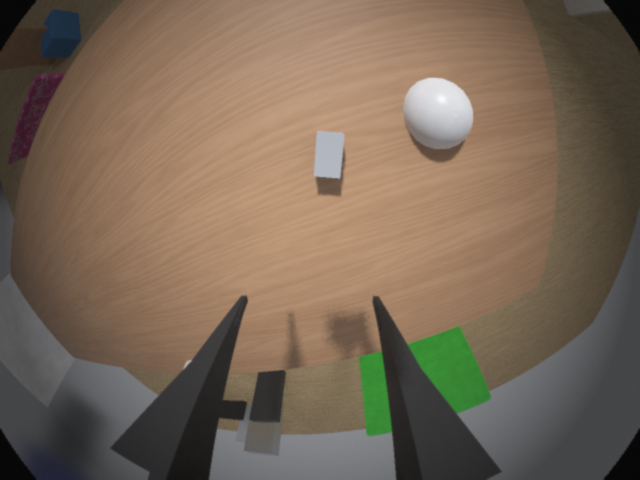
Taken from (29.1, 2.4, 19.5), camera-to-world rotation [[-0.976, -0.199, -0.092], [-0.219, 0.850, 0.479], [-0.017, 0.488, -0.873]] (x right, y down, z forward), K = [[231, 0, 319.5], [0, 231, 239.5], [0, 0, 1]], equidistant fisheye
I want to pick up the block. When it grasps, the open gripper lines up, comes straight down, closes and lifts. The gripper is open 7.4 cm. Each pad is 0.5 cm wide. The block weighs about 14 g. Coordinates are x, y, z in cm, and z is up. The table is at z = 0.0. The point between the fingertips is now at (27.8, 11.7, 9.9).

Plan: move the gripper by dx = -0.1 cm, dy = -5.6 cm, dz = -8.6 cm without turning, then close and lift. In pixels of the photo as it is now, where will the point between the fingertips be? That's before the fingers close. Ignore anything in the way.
(330, 171)

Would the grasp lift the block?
Yes

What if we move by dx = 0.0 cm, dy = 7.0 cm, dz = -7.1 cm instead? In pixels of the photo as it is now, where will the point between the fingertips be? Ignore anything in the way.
(299, 298)

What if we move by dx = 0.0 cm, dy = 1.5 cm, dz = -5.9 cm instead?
(309, 262)

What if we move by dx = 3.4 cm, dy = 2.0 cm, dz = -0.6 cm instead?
(252, 305)

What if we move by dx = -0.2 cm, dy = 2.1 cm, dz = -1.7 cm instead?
(307, 304)
